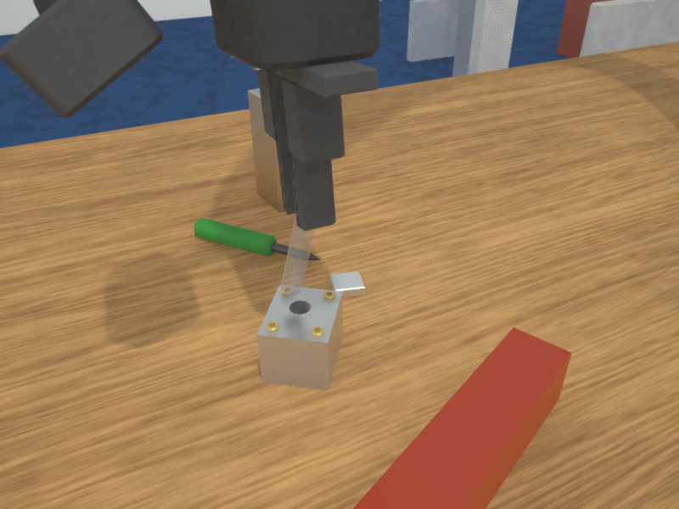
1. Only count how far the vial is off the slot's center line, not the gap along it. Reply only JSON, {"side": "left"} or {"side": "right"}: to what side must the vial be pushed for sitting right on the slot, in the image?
{"side": "right"}
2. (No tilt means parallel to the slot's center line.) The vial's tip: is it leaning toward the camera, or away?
away
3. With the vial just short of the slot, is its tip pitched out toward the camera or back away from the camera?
Back away from the camera
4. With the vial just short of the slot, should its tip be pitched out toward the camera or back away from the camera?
Out toward the camera
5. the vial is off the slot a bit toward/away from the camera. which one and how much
away, 2.0 mm
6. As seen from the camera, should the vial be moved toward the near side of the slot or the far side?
near
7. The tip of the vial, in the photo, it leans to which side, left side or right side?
left
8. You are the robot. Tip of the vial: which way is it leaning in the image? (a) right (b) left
b
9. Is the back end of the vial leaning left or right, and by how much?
Right, 12°
